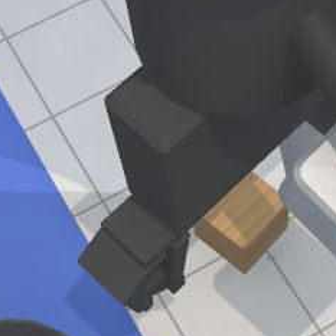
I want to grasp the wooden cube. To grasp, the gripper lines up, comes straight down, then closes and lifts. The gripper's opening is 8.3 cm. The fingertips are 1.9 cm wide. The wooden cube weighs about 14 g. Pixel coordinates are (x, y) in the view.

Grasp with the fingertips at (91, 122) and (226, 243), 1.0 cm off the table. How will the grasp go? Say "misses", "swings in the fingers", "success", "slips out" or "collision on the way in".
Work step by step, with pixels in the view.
Way in: a finger hits the wooden cube at (253, 221).
Answer: collision on the way in
